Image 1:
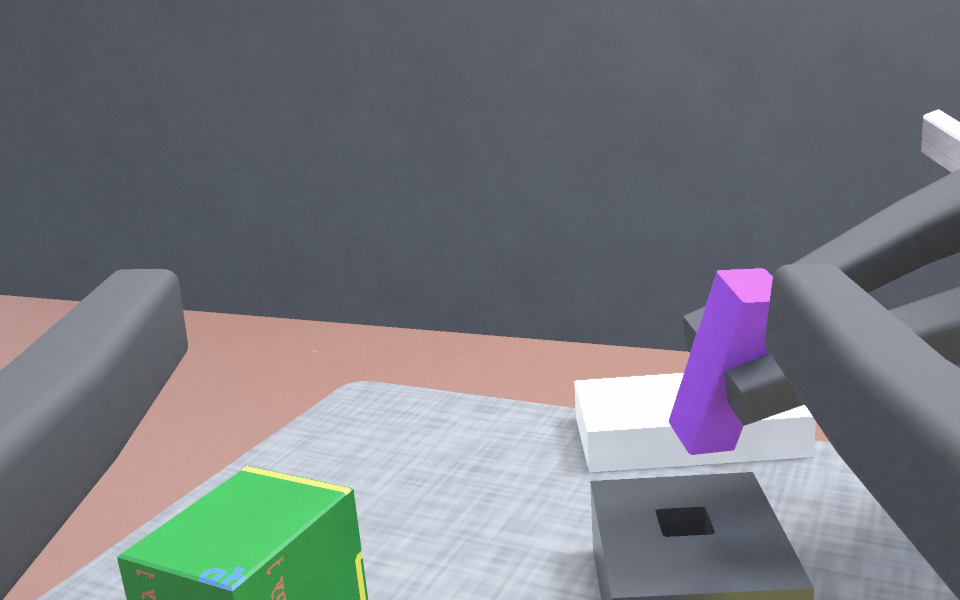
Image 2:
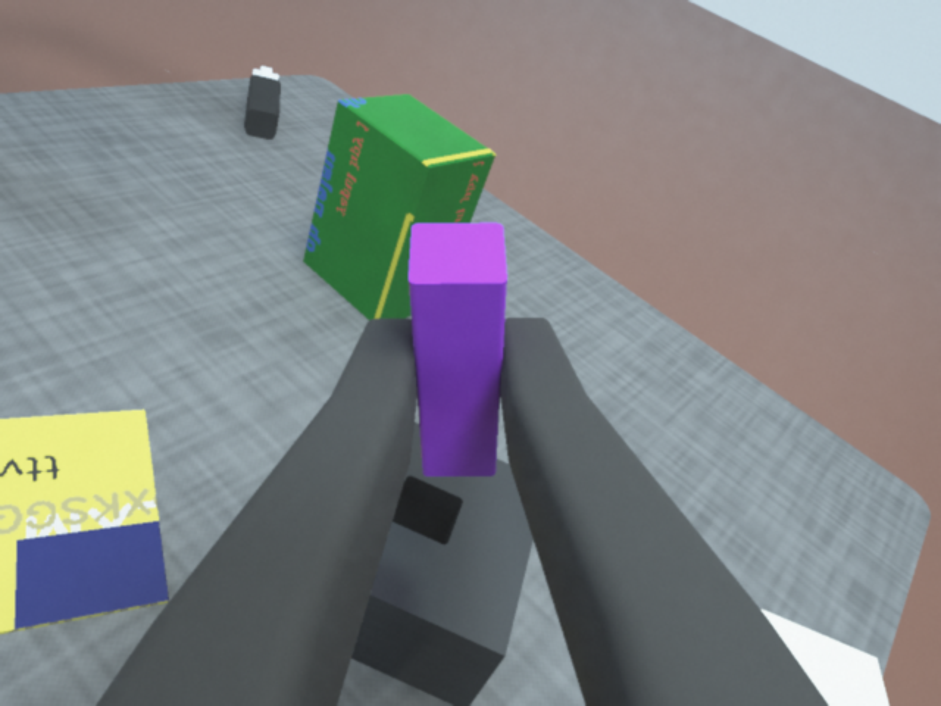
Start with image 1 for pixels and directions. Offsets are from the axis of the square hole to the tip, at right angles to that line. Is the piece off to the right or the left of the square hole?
It's off to the right.
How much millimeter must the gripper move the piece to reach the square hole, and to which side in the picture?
4.4 mm to the left
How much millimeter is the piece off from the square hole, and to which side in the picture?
4.4 mm to the right
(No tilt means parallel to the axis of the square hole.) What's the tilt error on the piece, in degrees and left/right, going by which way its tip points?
15° left
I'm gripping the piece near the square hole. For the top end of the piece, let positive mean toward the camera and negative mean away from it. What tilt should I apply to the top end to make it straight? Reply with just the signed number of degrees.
-13
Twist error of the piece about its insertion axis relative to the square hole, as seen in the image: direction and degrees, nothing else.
counterclockwise 18°
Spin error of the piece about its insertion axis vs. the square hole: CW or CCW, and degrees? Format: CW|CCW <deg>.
CCW 18
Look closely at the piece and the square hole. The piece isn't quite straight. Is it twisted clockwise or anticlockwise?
anticlockwise
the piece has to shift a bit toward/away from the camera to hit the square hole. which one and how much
toward, 1.4 mm
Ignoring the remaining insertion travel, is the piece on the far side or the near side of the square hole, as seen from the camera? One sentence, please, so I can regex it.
It is on the far side.
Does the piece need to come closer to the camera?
Yes.
